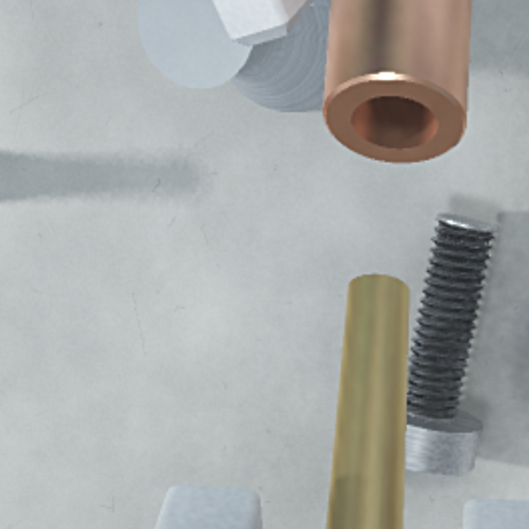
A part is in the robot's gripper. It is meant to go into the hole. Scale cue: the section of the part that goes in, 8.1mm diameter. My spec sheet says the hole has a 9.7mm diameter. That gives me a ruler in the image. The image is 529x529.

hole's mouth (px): (394, 123)
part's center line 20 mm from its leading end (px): (368, 470)
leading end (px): (378, 289)
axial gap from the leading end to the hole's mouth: 23.3 mm
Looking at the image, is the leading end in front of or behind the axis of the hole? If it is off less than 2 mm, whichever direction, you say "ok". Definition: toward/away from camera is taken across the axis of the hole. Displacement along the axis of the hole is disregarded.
in front
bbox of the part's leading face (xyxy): [347, 273, 409, 304]
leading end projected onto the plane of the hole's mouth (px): (390, 94)
